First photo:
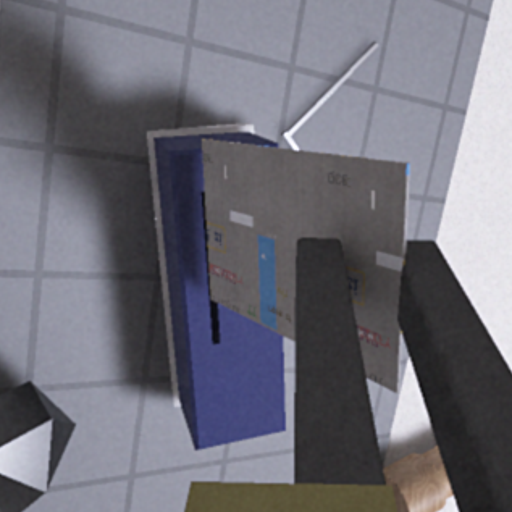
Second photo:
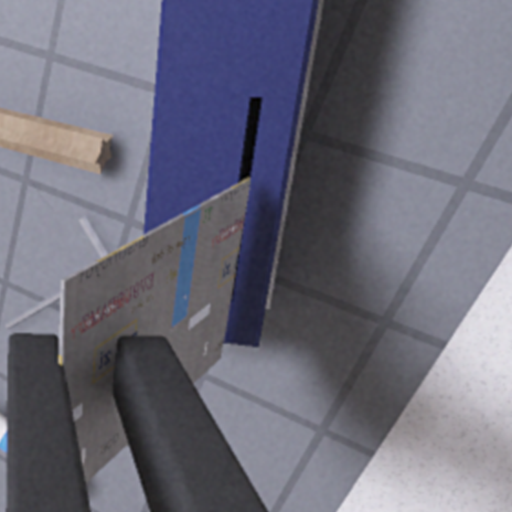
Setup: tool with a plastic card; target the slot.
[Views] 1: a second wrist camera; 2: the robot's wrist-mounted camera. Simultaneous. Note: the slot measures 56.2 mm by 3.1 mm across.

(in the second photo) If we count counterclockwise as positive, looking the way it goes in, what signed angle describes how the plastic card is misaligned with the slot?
-2°

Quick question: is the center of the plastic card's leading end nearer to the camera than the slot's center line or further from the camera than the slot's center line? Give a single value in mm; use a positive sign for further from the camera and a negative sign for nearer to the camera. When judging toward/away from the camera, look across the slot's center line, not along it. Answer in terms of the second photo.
18.3

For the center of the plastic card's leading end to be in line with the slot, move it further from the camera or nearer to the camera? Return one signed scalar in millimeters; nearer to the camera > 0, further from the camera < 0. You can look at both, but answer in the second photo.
18.3

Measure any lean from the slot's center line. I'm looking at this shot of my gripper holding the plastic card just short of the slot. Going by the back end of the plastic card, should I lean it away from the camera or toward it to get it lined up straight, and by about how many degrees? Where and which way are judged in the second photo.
Toward the camera, 3°

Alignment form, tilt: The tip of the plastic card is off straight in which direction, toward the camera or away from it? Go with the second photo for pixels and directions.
The tip is off straight by 3° toward the camera.

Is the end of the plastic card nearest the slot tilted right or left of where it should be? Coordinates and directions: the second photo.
right

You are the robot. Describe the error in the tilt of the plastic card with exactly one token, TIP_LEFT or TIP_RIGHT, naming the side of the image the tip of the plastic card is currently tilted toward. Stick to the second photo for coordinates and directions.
TIP_RIGHT
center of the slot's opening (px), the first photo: (211, 271)
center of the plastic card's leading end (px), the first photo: (207, 222)
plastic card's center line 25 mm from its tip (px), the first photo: (249, 235)
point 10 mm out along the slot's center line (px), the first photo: (217, 280)
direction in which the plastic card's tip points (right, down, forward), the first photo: [-0.61, -0.23, 0.76]
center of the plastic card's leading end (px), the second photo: (233, 274)
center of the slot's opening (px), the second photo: (240, 206)
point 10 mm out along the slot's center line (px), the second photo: (238, 216)
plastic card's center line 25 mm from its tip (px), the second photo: (194, 304)
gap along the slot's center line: 3.0 mm
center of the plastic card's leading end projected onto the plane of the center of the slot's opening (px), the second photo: (234, 271)
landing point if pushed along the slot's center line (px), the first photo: (205, 220)

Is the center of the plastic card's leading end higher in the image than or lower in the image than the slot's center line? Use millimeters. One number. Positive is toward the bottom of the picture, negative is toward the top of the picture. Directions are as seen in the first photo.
-18.3

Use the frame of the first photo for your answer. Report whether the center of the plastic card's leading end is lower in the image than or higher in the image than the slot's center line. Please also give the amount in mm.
18.3 mm higher
